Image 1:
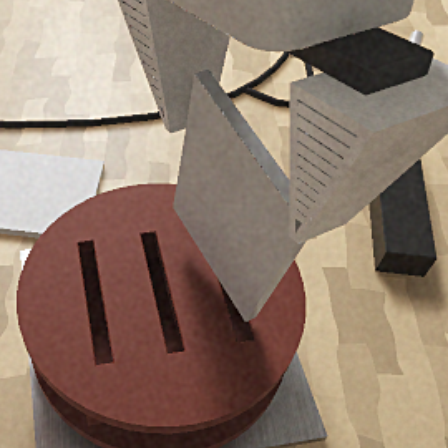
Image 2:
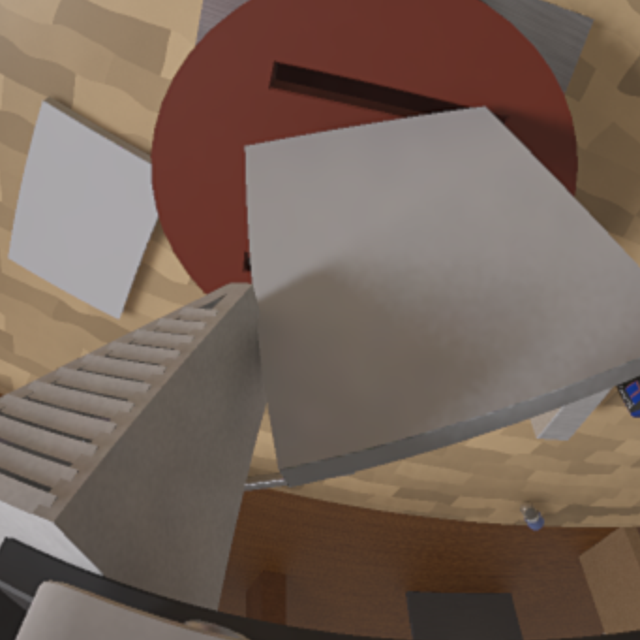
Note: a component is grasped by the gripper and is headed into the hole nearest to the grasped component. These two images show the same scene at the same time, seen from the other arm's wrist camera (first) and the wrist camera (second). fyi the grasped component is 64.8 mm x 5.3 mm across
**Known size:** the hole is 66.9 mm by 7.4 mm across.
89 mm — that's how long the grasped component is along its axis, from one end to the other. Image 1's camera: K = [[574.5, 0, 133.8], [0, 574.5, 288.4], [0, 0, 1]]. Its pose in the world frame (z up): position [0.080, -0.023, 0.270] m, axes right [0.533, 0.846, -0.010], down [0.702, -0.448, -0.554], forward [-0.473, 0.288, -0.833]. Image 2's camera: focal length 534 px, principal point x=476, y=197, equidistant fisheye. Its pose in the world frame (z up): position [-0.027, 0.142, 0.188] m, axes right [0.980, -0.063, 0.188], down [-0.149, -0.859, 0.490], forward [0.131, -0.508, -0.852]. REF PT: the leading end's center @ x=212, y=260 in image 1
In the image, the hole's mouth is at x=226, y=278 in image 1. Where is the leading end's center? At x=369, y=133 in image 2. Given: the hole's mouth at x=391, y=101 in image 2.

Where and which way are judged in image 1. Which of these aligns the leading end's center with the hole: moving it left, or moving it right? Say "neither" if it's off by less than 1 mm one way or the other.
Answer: Right
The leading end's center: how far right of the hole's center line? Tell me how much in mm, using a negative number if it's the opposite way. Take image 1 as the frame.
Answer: -7.9
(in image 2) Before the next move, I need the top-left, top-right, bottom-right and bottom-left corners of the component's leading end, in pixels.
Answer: x=245, y=145, x=484, y=106, x=483, y=123, x=249, y=164
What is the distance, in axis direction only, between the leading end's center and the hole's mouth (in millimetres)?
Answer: 9.6
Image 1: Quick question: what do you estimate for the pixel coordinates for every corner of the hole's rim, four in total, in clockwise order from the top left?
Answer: x=202, y=225, x=216, y=223, x=254, y=339, x=238, y=342
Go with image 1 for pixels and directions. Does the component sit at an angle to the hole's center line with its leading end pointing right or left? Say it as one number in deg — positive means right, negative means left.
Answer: -4
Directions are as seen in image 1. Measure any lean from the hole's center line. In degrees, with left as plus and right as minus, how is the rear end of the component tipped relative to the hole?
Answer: -4°
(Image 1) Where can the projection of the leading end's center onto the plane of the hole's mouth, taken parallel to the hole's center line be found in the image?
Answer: x=210, y=272
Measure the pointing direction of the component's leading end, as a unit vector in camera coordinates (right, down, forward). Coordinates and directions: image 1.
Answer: [-0.02, 0.37, 0.93]
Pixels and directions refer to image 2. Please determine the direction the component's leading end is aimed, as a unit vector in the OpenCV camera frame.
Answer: [-0.38, -0.53, 0.76]
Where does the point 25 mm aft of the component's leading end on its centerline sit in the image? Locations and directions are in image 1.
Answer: x=221, y=235
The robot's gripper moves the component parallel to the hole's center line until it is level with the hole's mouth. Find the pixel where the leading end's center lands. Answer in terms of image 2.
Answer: x=369, y=119
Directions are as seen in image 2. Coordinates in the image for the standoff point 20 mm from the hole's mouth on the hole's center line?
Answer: x=395, y=129
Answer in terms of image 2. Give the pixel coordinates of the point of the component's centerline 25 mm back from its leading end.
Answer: x=393, y=181
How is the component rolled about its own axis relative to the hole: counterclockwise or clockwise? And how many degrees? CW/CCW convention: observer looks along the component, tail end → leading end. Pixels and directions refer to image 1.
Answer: 18 degrees counterclockwise
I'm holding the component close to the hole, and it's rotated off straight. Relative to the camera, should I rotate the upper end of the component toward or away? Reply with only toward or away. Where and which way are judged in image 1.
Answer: away
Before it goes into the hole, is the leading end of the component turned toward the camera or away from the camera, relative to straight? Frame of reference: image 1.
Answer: away
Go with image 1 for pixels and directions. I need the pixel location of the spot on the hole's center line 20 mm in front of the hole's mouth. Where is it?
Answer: x=232, y=252
